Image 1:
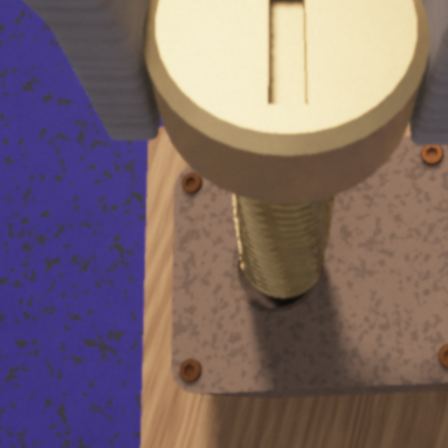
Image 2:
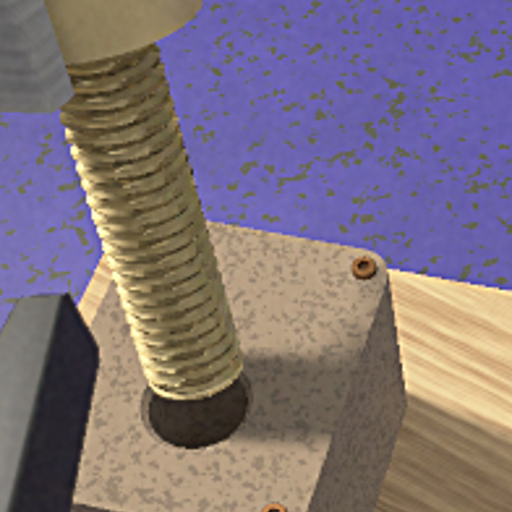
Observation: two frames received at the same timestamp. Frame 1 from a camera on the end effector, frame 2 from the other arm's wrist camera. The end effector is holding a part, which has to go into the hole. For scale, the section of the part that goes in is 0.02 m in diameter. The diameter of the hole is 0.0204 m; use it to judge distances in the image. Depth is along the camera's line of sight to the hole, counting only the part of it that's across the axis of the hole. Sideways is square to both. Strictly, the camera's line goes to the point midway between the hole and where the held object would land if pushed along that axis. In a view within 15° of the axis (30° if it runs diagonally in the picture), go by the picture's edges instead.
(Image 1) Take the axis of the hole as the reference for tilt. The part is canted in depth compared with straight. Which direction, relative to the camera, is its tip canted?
Away from the camera
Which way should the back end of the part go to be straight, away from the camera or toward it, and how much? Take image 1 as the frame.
Away from the camera, 10 degrees.
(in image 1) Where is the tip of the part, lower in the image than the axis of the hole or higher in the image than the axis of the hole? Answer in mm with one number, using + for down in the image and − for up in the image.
-2.2
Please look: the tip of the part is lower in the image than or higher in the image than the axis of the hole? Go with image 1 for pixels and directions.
higher
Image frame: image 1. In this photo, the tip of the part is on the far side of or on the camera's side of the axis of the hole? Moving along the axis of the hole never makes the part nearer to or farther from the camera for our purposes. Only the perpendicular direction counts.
camera's side
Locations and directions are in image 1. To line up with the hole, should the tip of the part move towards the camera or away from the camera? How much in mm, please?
3.1 mm away
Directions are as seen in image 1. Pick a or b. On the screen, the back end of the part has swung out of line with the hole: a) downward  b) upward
b
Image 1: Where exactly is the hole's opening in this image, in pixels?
(275, 265)
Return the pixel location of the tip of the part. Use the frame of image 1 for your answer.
(283, 259)
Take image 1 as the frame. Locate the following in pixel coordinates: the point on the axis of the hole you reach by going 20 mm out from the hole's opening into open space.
(247, 248)
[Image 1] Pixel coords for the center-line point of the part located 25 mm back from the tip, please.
(283, 217)
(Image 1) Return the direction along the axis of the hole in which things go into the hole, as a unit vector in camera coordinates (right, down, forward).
[0.28, 0.28, 0.92]
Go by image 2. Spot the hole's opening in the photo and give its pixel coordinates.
(196, 402)
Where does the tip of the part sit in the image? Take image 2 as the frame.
(196, 372)
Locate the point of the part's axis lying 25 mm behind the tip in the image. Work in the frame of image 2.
(165, 267)
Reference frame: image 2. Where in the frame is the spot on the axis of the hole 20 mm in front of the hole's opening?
(174, 347)
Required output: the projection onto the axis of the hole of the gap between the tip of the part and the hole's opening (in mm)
5.8
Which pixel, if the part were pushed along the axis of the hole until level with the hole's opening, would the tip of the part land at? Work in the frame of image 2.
(202, 387)
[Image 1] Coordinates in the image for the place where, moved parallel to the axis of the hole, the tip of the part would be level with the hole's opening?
(290, 263)
